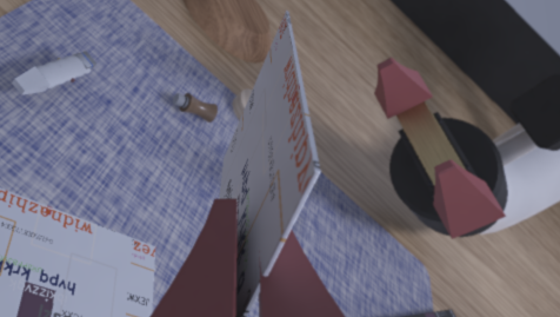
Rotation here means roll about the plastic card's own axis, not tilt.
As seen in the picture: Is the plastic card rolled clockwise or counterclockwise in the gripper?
clockwise

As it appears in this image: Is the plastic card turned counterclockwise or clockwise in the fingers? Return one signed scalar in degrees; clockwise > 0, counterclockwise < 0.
21
